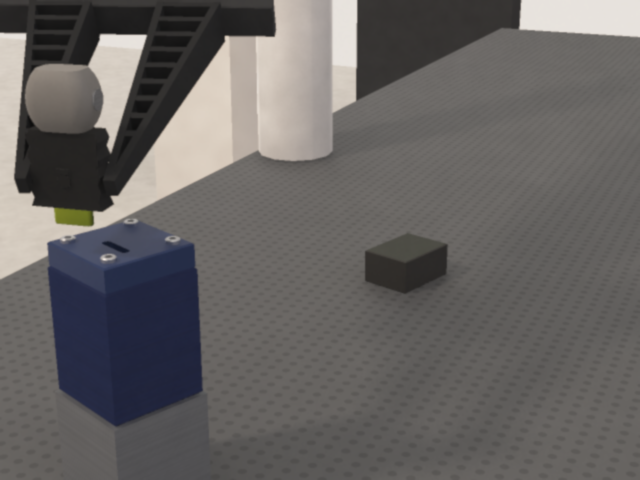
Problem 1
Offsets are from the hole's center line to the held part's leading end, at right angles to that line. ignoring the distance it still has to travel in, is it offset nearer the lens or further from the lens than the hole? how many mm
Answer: nearer the lens, 8.8 mm
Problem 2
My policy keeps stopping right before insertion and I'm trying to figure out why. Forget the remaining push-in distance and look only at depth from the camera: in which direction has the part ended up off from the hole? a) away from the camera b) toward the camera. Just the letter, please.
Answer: b
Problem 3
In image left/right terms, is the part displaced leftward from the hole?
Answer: Yes
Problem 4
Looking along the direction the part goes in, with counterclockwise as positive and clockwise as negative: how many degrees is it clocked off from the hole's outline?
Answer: 32°
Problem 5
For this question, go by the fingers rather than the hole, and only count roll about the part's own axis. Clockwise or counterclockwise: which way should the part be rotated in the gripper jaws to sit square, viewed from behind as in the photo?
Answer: Counterclockwise
